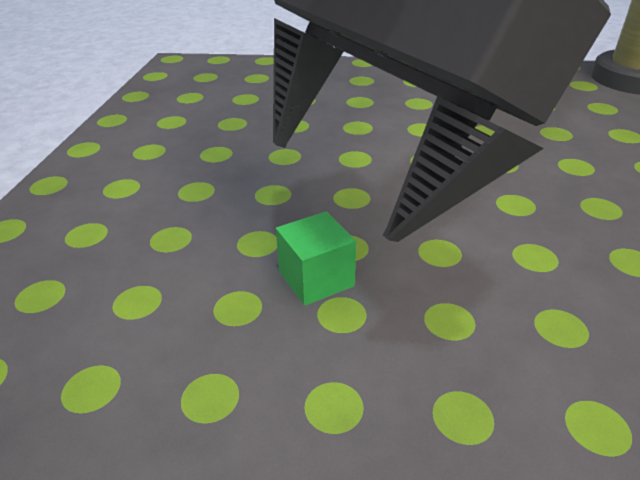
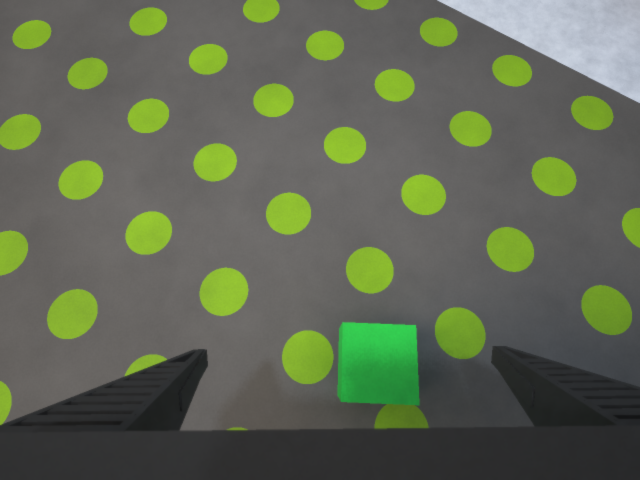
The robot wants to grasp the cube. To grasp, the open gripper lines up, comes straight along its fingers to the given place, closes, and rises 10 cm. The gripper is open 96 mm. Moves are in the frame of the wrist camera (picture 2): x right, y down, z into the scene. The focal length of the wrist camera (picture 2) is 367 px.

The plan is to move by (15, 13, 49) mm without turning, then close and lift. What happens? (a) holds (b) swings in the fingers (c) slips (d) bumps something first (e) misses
a
